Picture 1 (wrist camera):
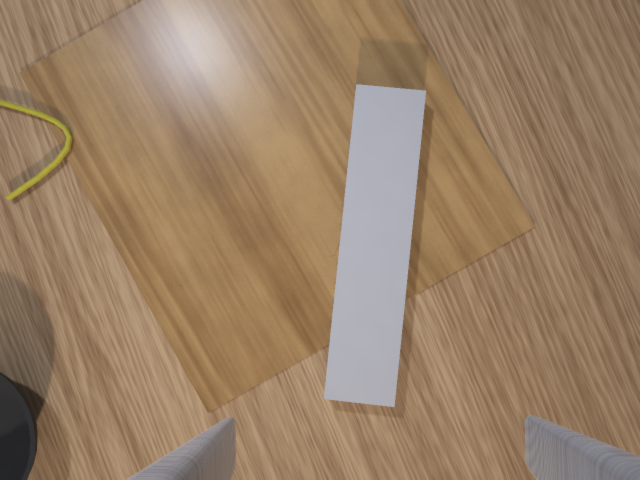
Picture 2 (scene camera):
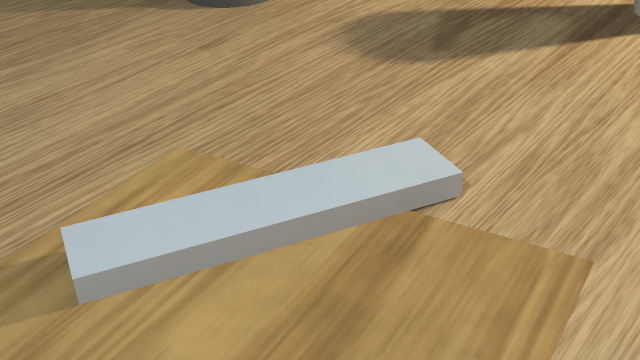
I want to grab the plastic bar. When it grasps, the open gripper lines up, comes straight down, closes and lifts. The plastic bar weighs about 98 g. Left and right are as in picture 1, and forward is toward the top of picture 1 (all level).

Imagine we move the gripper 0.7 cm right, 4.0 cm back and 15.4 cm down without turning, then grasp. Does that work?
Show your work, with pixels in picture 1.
Open fingertips: [303, 393] and [421, 392]
Their height above the table: 0.5 cm
Way in: clear.
The fingers overlap it by 0.9 cm from their tips.
Width at the pads: 4.2 cm
Once gripped, the pads press on it head-on.
Weight: about 98 g
Center of mass: [374, 244], 9.2 cm horizontally from the middle of where it's gripped
The pads can hold that.
Answer: Yes

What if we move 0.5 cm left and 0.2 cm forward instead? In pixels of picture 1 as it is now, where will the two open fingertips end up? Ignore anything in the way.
[216, 431] and [505, 430]

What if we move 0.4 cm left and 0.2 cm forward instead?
[220, 435] and [509, 433]

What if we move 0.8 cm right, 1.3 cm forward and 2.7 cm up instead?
[243, 441] and [636, 439]

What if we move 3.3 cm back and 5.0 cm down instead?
[266, 469] and [462, 468]

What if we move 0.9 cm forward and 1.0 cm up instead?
[226, 420] and [544, 418]

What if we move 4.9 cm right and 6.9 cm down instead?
[392, 366] and [570, 365]

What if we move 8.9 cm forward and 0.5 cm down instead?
[241, 99] and [513, 91]
